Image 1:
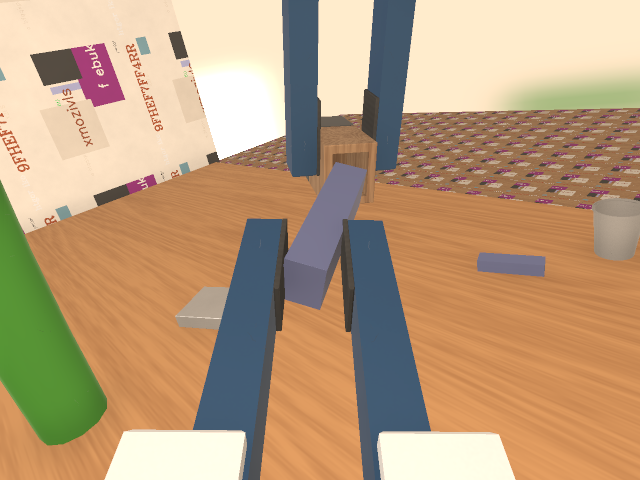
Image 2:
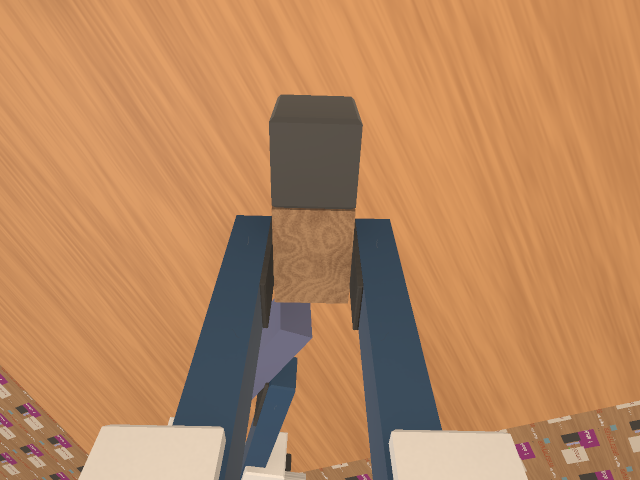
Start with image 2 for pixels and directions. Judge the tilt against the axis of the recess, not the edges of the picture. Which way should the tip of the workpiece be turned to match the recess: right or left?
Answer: Left

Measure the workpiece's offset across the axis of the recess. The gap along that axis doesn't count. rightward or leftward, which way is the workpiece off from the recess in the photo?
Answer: leftward

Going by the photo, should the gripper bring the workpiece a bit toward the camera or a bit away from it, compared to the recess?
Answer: A bit away from the camera, 1.8 mm.

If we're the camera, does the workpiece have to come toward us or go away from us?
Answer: away from us

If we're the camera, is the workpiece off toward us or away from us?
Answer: toward us

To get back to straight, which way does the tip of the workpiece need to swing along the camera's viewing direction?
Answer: Away from the camera

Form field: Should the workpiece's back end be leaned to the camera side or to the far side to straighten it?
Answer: The back end should be leaned 12° to the camera side.

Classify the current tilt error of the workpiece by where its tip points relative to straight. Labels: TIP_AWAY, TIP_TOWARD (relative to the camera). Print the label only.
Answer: TIP_TOWARD
